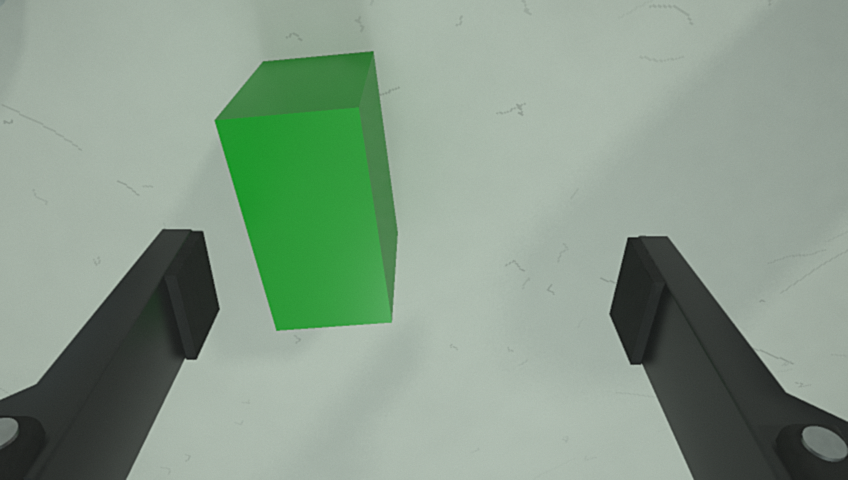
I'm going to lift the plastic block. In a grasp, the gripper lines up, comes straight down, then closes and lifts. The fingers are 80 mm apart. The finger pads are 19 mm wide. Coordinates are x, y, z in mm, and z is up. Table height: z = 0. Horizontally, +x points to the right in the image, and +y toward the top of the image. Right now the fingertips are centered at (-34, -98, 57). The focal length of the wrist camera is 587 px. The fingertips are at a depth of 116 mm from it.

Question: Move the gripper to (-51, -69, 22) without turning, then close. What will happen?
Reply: It's held firmly, and lifts cleanly.

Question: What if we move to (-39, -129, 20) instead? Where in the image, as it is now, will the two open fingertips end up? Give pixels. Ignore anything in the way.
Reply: (256, 282) and (542, 286)

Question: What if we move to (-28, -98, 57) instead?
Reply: (240, 270) and (644, 276)
